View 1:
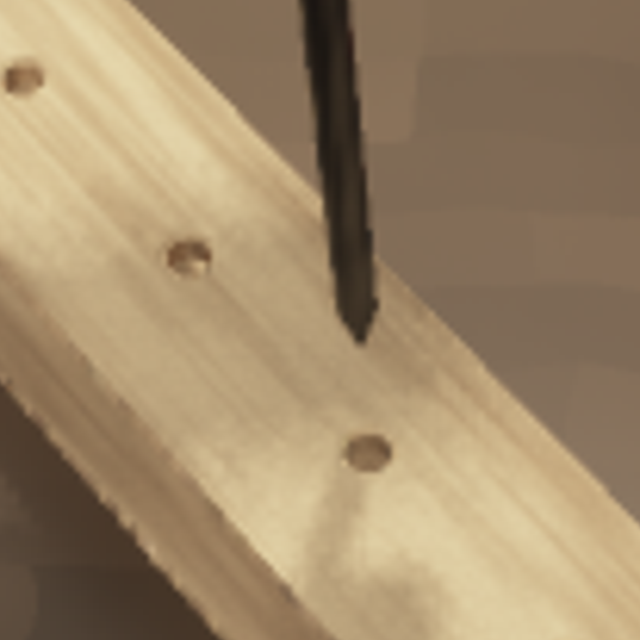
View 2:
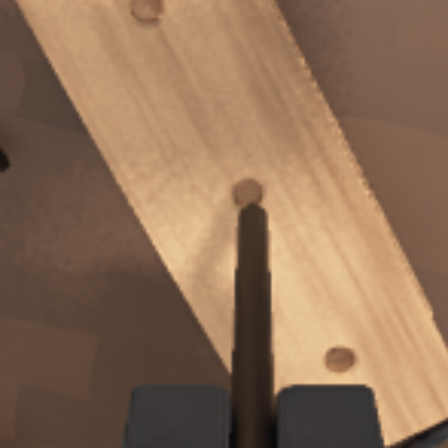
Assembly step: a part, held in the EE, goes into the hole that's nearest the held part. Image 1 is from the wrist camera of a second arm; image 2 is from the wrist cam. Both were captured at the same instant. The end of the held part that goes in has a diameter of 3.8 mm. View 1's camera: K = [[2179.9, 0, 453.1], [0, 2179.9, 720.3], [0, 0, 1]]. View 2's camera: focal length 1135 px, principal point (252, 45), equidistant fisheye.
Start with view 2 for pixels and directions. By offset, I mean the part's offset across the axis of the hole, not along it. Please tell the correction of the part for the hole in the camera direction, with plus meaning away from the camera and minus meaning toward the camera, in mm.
+3.2 mm
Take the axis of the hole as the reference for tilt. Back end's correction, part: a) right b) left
a
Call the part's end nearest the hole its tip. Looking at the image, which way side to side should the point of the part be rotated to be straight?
Left
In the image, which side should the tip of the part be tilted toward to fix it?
Left
